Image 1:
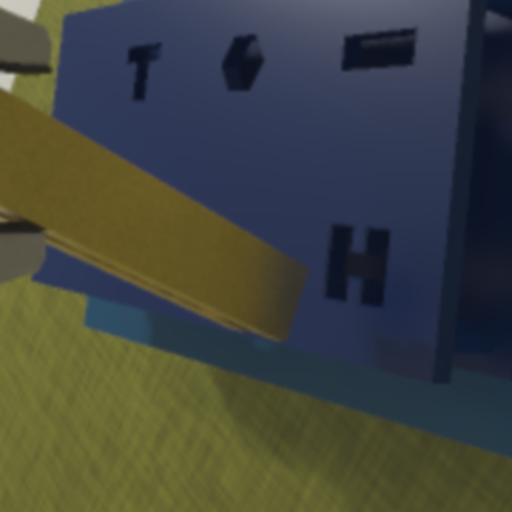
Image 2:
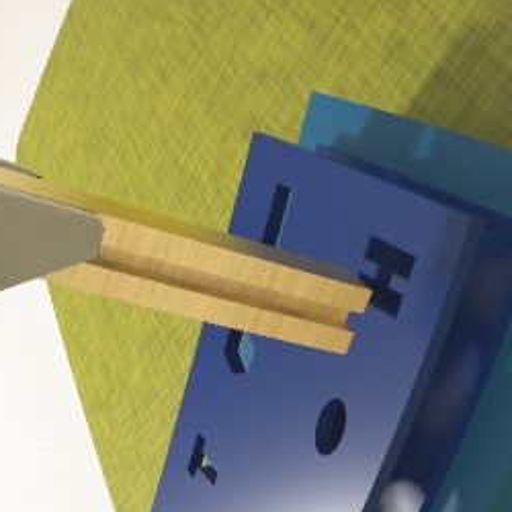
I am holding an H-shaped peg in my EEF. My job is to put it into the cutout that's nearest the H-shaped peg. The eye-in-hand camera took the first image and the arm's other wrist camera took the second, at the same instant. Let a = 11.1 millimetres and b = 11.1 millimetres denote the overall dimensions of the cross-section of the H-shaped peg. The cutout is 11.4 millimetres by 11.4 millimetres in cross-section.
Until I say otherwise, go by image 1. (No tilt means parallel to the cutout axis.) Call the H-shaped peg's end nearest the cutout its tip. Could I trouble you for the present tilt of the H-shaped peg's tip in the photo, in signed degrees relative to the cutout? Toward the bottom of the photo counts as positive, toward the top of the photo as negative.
+16°
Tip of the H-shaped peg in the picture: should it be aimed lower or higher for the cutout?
higher
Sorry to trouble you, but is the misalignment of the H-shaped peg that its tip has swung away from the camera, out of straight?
Yes
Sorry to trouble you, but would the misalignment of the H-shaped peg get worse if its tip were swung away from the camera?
Yes
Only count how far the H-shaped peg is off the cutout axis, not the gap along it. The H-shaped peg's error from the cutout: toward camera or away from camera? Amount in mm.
Away from camera, 4.4 mm.
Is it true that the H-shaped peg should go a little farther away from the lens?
No
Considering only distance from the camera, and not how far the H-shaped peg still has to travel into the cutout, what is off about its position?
It is too far from the camera
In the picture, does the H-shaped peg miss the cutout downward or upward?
It misses downward in the picture.
